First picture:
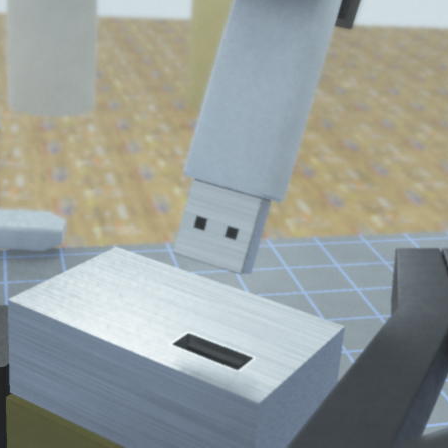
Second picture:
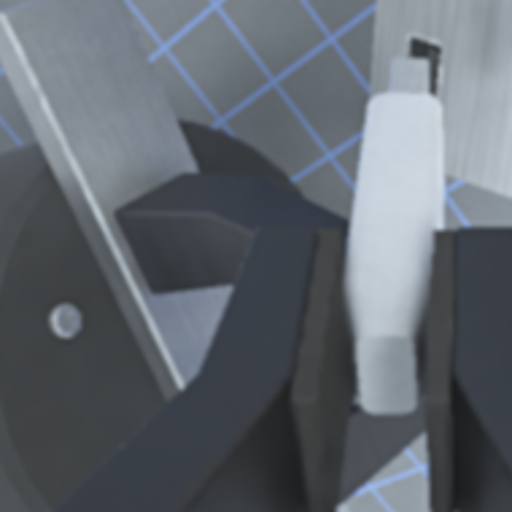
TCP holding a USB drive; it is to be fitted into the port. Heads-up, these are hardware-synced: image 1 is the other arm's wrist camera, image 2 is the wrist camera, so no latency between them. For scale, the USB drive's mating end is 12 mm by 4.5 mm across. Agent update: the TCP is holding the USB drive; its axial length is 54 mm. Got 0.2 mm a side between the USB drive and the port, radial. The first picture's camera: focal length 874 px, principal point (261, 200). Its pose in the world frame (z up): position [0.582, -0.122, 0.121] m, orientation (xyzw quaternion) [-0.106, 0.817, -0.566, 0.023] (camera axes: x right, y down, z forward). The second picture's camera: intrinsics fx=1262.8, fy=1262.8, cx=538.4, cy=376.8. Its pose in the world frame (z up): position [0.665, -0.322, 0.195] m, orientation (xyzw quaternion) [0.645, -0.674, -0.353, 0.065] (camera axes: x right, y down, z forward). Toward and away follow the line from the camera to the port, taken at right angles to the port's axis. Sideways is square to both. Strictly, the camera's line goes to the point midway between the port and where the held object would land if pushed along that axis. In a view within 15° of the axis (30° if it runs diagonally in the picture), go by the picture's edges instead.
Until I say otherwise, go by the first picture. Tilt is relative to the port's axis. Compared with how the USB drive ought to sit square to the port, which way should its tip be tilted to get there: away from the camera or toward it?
Away from the camera

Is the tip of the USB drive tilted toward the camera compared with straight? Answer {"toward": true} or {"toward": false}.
{"toward": true}

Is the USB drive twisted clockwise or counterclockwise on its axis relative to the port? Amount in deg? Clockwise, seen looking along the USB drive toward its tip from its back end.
Counterclockwise, 7°

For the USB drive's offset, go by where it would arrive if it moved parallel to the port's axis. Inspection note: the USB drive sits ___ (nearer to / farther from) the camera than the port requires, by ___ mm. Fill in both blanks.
Farther from, 5.5 mm

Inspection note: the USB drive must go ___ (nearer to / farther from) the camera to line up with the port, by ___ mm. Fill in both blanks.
Nearer to, 5.5 mm

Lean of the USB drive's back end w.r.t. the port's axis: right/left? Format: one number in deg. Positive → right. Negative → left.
+12

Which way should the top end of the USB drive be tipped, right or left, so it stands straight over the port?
It should be tipped left.
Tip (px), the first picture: (211, 264)
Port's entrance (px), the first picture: (212, 351)
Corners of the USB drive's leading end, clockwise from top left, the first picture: (171, 252), (183, 253), (250, 275), (241, 274)
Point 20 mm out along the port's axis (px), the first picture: (220, 232)
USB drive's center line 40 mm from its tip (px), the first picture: (282, 17)
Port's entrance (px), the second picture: (421, 81)
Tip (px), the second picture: (411, 101)
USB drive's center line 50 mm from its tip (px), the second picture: (389, 351)
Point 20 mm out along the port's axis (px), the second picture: (351, 143)
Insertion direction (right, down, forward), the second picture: [0.37, -0.56, 0.74]
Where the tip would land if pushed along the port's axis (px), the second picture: (452, 65)
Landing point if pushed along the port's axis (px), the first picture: (206, 332)
